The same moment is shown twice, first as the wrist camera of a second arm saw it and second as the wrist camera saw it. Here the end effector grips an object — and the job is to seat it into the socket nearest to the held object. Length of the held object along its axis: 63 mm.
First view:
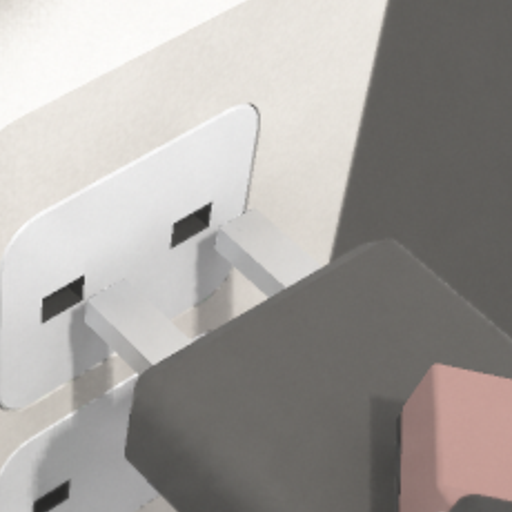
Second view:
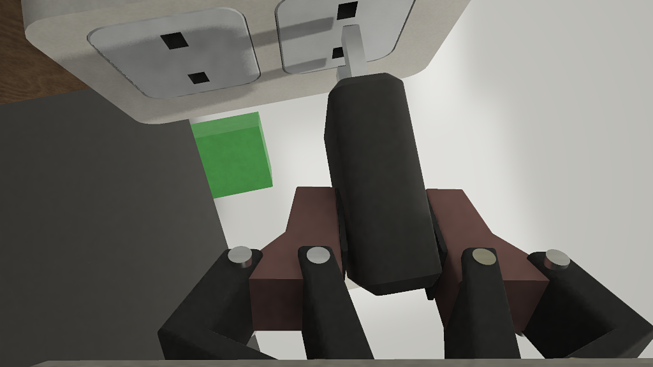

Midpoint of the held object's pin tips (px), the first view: (168, 261)
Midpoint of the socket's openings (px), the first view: (128, 261)
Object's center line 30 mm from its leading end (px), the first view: (328, 410)
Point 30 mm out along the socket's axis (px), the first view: (291, 400)
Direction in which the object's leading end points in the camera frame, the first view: [-0.61, -0.66, 0.43]
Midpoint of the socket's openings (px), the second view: (343, 33)
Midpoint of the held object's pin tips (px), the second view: (345, 51)
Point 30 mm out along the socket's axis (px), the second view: (368, 141)
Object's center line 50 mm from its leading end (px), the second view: (379, 232)
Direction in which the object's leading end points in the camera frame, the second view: [-0.16, -0.97, 0.16]
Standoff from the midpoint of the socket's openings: 3.3 mm
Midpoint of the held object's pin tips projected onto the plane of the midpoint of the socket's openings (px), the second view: (343, 40)
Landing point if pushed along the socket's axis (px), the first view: (151, 246)

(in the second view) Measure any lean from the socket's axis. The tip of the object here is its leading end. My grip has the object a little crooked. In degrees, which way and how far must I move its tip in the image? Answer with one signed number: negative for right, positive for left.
2°

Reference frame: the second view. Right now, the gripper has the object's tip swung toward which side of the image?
Right

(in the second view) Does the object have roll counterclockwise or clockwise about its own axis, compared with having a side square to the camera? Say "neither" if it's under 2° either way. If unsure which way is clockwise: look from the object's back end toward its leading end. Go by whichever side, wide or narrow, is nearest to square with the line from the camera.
Clockwise

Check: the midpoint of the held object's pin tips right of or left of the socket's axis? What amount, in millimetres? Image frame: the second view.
Left, 0.4 mm

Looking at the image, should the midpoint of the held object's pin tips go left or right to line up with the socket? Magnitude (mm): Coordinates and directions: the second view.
Right, 0.4 mm

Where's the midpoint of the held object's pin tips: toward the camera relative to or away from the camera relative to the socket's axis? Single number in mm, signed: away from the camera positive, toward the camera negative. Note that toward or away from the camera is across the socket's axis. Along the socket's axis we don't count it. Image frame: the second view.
+3.9

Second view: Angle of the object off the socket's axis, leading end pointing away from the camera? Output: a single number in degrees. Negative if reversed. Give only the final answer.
+2

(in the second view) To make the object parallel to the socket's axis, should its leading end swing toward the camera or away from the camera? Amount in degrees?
Toward, 2°
